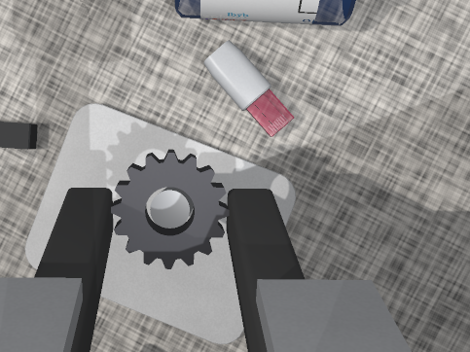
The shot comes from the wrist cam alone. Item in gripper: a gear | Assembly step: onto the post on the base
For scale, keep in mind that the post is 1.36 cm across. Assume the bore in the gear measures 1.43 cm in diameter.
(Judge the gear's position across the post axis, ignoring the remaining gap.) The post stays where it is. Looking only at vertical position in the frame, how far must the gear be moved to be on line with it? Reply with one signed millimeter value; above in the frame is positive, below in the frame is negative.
-3.9 mm
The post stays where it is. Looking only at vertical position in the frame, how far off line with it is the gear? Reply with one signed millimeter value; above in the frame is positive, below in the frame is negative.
+3.9 mm
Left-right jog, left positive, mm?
2.1 mm
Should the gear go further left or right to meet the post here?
left
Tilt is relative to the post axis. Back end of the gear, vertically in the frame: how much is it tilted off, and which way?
4°, down
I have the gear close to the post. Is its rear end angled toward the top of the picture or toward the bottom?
Bottom
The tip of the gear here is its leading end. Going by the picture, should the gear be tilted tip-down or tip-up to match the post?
tip-down
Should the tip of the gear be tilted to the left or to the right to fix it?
The tip should be tilted to the right.
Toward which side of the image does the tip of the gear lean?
Left
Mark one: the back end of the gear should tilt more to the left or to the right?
left
